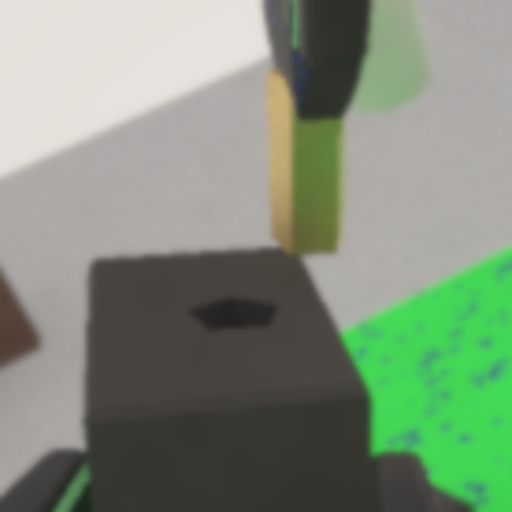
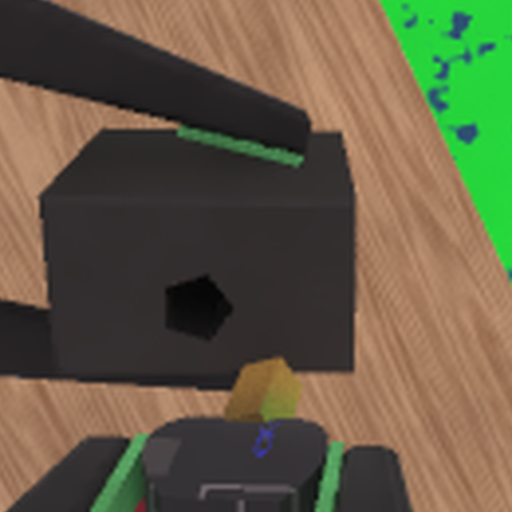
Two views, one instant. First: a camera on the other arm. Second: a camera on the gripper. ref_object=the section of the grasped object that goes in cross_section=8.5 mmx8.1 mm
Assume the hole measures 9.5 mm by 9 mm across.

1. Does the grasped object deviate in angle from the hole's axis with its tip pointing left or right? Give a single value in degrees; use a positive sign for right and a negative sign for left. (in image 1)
-1
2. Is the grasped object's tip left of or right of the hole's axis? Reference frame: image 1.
Right
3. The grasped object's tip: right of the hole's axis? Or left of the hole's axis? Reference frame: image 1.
Right
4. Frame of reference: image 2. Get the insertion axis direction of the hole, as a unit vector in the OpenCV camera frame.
[-0.09, -0.37, 0.92]
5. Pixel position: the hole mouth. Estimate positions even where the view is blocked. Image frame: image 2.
(196, 308)
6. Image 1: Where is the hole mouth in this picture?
(236, 312)
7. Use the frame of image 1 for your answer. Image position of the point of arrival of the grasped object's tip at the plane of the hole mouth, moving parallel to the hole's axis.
(310, 274)
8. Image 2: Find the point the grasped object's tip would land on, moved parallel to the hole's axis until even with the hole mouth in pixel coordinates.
(271, 373)
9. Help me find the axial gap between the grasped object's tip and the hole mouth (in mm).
3.9
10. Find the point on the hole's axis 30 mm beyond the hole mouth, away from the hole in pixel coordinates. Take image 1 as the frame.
(220, 12)
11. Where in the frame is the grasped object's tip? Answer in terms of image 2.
(271, 383)
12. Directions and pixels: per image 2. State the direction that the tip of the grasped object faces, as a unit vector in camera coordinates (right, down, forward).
[0.03, -0.37, 0.93]
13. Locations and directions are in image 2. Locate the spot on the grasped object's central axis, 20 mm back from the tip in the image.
(247, 446)
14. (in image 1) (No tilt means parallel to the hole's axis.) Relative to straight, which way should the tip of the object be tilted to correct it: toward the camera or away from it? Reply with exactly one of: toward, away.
toward
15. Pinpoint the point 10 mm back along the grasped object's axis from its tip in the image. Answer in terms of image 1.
(309, 157)
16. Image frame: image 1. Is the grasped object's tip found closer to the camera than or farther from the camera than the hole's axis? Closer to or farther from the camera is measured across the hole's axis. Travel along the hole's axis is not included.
Farther
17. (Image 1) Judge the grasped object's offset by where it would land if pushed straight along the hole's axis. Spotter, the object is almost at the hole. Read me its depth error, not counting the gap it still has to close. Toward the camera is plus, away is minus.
-11.2 mm
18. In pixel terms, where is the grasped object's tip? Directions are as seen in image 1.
(309, 241)
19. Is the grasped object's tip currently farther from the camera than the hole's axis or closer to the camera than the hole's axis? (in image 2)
Farther
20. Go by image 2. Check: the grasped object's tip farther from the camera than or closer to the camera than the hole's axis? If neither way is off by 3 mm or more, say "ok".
Farther
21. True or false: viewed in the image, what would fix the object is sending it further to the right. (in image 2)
False
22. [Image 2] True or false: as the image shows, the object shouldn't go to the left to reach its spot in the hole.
False
